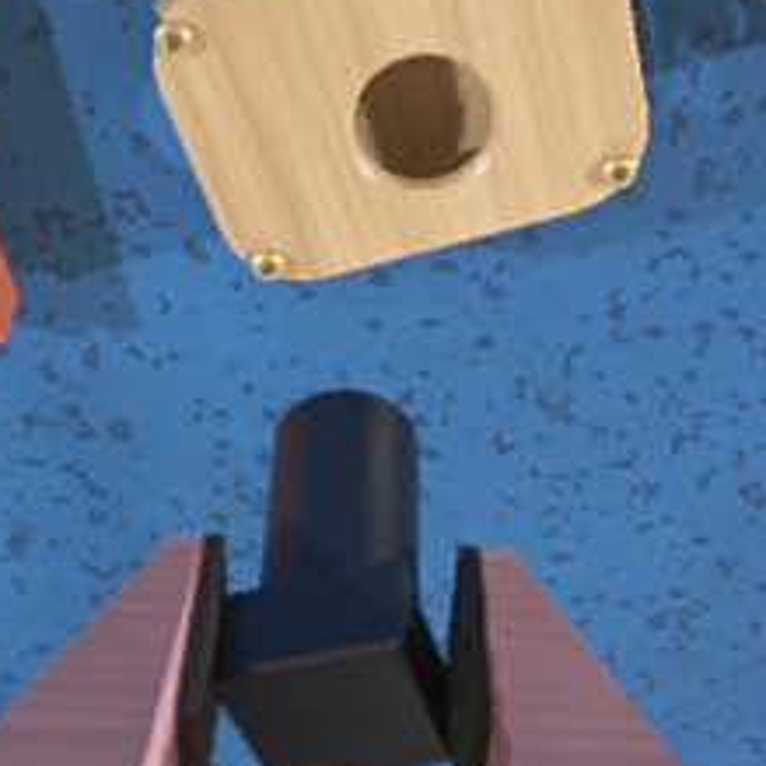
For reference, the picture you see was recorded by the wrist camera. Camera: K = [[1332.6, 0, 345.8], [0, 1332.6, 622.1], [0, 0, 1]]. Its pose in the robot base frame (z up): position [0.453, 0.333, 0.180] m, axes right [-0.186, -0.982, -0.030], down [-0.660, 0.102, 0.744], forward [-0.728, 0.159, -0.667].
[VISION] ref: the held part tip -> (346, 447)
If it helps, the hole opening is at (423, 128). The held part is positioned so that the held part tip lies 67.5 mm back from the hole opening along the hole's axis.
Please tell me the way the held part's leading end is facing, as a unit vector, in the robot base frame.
[0.00, 0.00, -1.00]
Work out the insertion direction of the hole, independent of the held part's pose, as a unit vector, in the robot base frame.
[0.00, 0.00, -1.00]
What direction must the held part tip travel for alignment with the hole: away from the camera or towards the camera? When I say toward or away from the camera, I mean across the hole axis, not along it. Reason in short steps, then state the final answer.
Leading end at (346, 447), hole at (423, 128)
Gap along the axis ≈ 67.5 mm
Pushed straight in, it lands at (359, 160)
Its miss has a component of 33.0 px away from the camera
Scale that way ≈ 6.1 px/mm
Offset = 33.0 / 6.1 = 5.4 mm
So: Towards
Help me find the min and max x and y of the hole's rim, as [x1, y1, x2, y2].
[352, 58, 494, 192]
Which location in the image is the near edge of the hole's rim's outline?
(425, 58)
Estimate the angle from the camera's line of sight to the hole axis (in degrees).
28°
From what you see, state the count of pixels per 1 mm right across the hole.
6.6
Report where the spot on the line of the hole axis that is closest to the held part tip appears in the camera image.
(428, 412)
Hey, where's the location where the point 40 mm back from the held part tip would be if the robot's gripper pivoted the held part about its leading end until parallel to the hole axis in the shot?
(334, 706)
